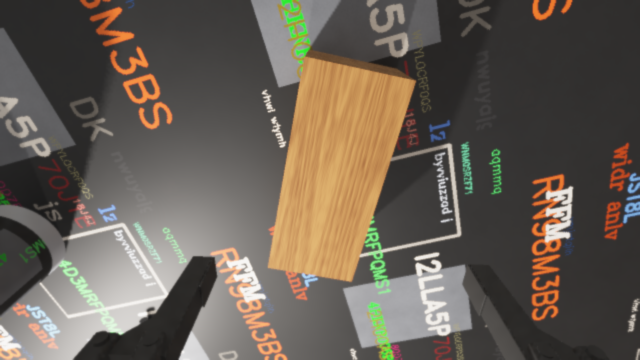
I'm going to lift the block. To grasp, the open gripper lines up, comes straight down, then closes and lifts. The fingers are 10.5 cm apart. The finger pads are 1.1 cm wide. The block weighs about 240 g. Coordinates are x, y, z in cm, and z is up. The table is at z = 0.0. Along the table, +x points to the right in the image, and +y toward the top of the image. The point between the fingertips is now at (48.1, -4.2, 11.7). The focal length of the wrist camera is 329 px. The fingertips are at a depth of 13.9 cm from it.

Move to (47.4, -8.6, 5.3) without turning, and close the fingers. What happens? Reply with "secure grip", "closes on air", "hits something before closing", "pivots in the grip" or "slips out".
closes on air
